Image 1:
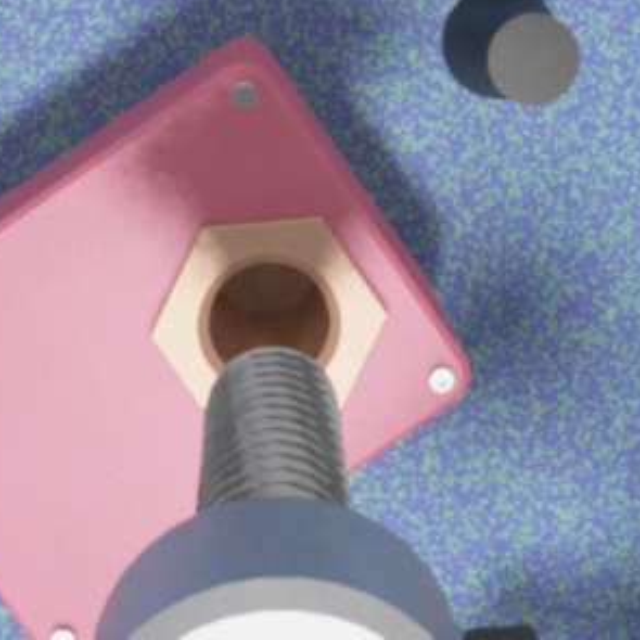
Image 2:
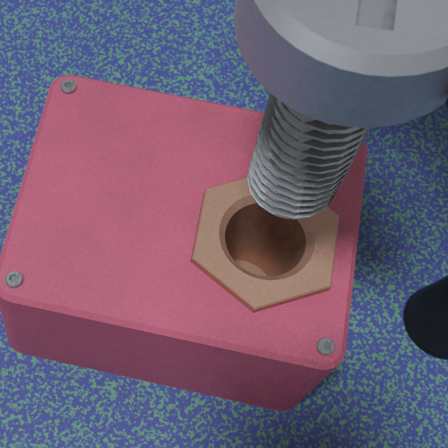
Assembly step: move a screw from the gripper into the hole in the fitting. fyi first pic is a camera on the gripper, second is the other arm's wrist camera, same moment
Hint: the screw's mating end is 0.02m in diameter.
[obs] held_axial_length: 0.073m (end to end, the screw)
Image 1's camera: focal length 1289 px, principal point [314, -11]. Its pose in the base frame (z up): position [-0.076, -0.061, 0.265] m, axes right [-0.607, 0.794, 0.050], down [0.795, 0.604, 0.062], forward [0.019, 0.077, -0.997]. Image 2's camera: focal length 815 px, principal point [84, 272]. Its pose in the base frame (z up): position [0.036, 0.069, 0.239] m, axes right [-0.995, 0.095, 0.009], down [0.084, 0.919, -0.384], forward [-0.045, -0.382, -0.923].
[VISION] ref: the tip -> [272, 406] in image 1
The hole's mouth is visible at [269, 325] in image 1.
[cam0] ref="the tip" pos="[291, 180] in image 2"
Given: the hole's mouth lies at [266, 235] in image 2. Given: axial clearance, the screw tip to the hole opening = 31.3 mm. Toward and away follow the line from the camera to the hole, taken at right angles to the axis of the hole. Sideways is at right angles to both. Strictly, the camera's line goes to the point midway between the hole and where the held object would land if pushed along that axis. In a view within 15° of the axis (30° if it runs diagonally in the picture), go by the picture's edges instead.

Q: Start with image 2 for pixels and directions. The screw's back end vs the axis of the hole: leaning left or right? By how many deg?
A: 2° left

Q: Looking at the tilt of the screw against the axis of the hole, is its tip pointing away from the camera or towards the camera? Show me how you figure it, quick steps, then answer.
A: Tip at [291, 180]
50 mm back along its center line: [345, 47]
If it were straight, that would be at [365, 33]
The difference has a component of 19.5 px towards the camera
At about 4.84 px/mm, that's 19.5 / 4.84 = 4.0 mm
Its back end leans asin(4.0 / 50) = 5° that way, so its tip points away from the camera
Answer: Away

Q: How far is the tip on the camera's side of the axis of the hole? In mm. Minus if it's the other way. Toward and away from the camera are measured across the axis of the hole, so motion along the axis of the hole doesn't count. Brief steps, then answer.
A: Image 2: tip at [291, 180], hole at [266, 235]
Image 1: tip at [272, 406], hole at [269, 325]
Let g be the gap along the axis, d the offset away from image 2's camera, and s the offset to the right in image 2
s ≈ -0.6 mm
In image 2 it looks 13.3 mm out along the axis: 0.47 g + 0.88 d = 13.3
In image 1 it looks 11.5 mm out along the axis: 0.31 g - 0.91 d - 0.27 s = 11.5
Solving: g = 31.5 mm, d = -1.7 mm
Answer: 1.7
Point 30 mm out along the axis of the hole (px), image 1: [272, 391]
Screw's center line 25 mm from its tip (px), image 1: [273, 499]
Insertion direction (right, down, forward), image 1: [-0.05, -0.06, 1.00]
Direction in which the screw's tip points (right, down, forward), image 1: [-0.04, -0.15, 0.99]
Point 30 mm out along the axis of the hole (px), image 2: [295, 179]
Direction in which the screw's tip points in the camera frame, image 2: [0.06, 0.33, 0.94]
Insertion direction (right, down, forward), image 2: [-0.01, 0.38, 0.92]
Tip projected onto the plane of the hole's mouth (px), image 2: [262, 239]
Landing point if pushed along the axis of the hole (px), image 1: [269, 336]

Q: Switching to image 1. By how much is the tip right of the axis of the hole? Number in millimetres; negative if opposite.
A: -0.1
